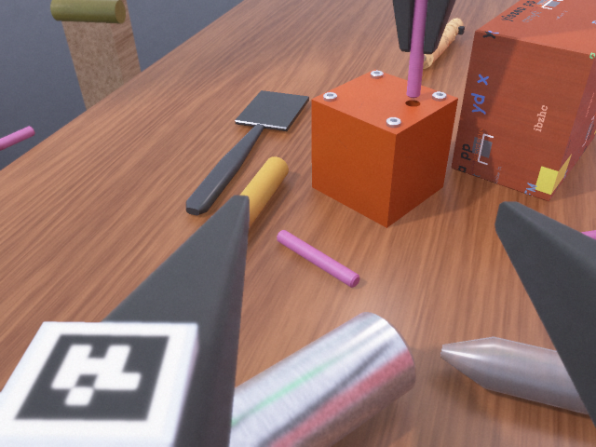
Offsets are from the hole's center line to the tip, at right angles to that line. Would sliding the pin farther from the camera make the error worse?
Yes

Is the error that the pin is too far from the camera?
Yes

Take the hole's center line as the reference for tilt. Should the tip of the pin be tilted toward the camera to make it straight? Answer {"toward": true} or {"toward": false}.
{"toward": false}
